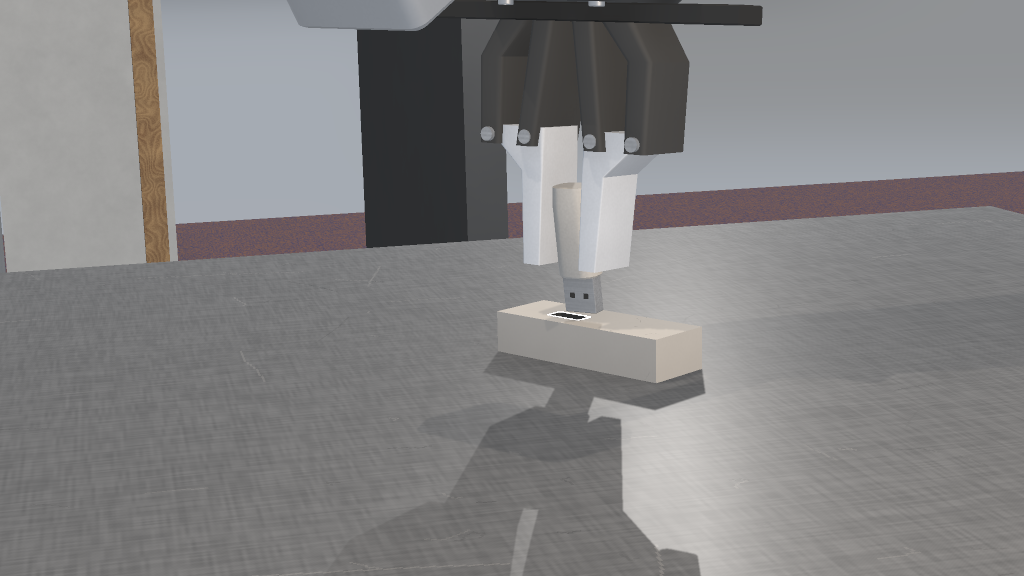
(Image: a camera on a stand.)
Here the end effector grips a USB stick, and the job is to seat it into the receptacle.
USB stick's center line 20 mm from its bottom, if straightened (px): x=583, y=250
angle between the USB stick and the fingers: 9°
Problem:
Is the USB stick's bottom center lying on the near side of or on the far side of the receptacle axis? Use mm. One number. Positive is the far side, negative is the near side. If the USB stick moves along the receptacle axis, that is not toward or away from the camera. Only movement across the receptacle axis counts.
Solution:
-4.8
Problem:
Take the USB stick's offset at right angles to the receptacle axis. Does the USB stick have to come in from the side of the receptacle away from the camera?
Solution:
No
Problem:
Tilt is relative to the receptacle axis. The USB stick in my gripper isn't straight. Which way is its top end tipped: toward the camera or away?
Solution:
Toward the camera.
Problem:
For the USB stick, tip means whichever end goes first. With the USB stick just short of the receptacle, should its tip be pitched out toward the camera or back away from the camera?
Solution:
Out toward the camera
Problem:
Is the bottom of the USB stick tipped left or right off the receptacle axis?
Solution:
right
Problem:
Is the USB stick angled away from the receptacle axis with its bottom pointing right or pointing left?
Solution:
right
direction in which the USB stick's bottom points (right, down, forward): [0.11, 0.96, 0.25]
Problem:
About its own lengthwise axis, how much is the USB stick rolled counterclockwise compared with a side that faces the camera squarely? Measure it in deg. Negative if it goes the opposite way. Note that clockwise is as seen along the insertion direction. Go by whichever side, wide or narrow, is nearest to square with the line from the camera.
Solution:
-35
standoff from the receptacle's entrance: 2.7 mm
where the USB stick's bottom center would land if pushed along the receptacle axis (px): x=584, y=318
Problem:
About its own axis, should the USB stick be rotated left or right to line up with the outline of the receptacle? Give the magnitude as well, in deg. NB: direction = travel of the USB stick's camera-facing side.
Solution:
7° left
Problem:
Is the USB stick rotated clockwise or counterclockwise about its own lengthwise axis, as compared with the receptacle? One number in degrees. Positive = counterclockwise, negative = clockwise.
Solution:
+7
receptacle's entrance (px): x=569, y=315
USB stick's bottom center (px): x=584, y=310
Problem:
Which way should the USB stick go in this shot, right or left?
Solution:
It should go left.
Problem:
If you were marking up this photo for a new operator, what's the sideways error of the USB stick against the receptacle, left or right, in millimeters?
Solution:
Right, 5.2 mm
